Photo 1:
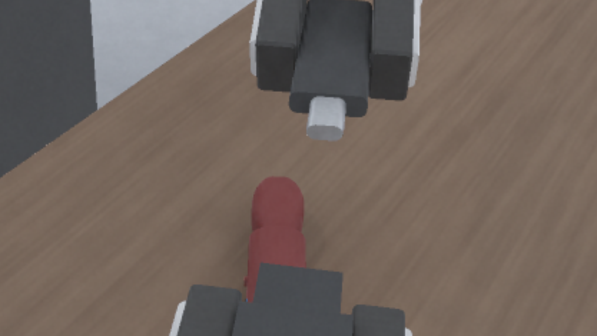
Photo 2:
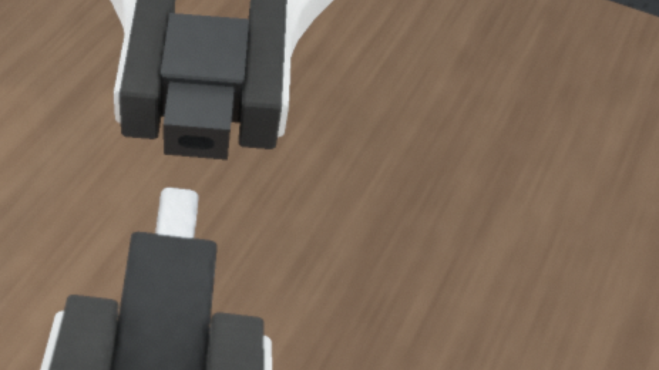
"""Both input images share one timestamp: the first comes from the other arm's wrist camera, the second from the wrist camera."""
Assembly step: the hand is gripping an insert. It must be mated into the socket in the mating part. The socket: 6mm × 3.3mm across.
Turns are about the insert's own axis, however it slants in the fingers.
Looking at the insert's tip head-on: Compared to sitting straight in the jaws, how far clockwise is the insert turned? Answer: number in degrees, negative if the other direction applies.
0

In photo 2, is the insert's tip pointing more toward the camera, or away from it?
away
